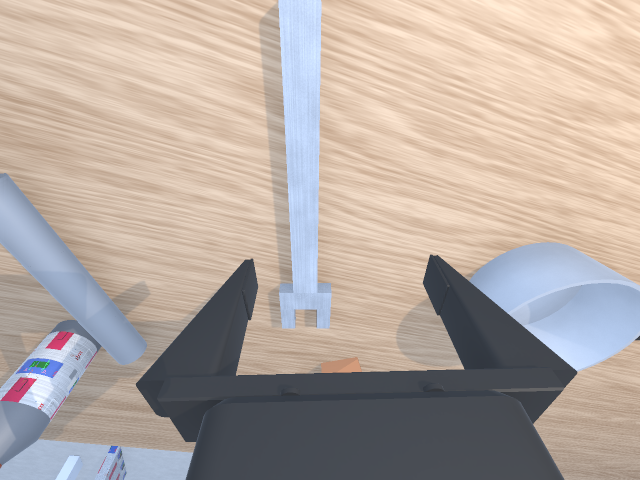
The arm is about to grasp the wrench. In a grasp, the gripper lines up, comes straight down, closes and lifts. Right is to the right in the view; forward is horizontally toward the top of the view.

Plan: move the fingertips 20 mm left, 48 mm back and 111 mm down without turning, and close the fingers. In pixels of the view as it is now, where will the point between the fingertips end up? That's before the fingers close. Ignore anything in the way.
(303, 227)

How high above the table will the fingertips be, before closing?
10 mm

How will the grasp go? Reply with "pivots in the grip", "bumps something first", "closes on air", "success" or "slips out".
success
